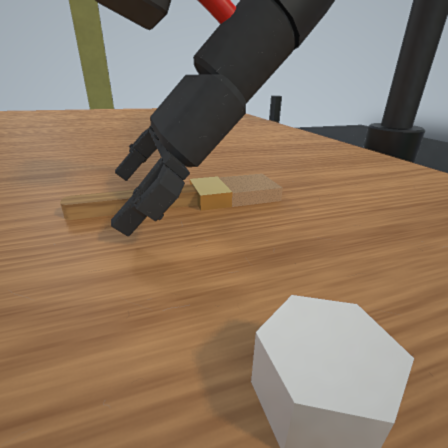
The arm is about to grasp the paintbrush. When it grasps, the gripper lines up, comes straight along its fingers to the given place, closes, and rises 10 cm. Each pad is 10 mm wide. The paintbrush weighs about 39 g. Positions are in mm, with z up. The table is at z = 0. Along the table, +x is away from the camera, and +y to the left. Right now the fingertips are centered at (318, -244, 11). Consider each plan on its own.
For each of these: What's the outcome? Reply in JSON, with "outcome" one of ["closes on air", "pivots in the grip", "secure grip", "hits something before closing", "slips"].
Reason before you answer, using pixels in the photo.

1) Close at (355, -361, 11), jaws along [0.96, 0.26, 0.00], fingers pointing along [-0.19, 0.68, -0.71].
Open fingertips: (247, 167) and (290, 203)
Their height above the table: 11 mm
Way in: clear.
The fingers overlap it by 6 mm from their tips.
Width at the pads: 40 mm
Once gripped, the pads press on it head-on.
Weight: about 39 g
Center of mass: (195, 194)
The pads can hold that.
Answer: {"outcome": "secure grip"}

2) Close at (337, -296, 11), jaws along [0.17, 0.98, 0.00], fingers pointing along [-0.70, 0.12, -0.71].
Open fingertips: (136, 184) and (248, 192)
Their height above the table: 11 mm
Way in: a finger hits the paintbrush at (260, 189).
Answer: {"outcome": "hits something before closing"}

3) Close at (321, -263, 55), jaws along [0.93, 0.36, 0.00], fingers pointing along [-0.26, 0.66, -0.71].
Open fingertips: (132, 126) and (148, 152)
Their height above the table: 55 mm
Way in: clear.
Between the pads: nothing. They close 54 mm to the side of it.
Answer: {"outcome": "closes on air"}

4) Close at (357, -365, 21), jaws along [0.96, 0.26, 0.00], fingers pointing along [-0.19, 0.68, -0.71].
Open fingertips: (252, 157) and (297, 190)
Their height above the table: 21 mm
Way in: clear.
Between the pads: nothing. They close 7 mm short of it.
Answer: {"outcome": "closes on air"}

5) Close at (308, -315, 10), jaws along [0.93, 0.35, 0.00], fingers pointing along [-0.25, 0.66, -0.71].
Open fingertips: (194, 183) and (237, 235)
Their height above the table: 10 mm
Way in: a finger hits the paintbrush at (207, 178).
Answer: {"outcome": "hits something before closing"}
